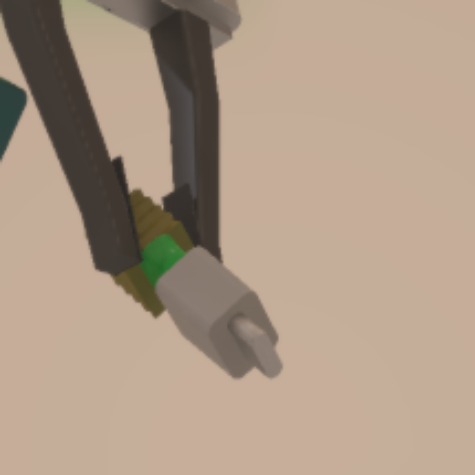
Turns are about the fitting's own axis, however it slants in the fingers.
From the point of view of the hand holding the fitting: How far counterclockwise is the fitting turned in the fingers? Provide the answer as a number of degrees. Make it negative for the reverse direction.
27
